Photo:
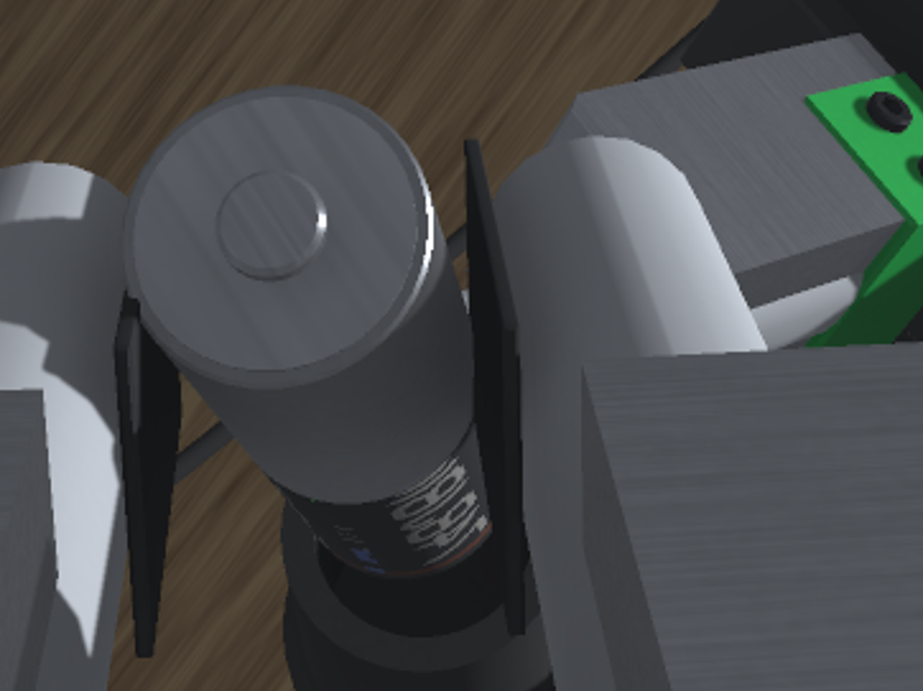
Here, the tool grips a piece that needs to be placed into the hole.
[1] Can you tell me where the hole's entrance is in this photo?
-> (423, 527)

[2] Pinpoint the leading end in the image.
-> (404, 469)

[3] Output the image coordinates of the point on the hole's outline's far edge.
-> (414, 424)

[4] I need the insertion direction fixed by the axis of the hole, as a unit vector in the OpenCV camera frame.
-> [0.01, 0.57, 0.82]

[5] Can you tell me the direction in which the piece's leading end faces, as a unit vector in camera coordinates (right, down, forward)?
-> [0.09, 0.42, 0.90]

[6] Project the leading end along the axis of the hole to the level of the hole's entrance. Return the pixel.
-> (408, 509)

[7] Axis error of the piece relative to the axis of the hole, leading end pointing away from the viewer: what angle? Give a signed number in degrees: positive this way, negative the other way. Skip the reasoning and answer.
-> 9

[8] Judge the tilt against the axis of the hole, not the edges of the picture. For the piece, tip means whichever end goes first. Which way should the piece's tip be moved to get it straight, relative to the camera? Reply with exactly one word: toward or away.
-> toward

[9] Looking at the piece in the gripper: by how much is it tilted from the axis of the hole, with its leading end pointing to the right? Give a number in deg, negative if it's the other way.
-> 5

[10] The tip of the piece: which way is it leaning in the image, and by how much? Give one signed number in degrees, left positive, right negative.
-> -5°

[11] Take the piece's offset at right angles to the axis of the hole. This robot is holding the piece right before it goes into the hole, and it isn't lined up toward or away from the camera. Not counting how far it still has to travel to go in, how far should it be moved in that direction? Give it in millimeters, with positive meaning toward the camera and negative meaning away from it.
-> +1 mm

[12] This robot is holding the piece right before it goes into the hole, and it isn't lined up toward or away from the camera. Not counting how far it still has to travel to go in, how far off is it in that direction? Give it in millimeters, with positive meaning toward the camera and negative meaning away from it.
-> -1 mm

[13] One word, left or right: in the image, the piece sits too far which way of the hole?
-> left

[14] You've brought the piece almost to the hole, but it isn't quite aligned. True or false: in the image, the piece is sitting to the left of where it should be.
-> True

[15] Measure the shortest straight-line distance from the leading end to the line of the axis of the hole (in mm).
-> 2 mm
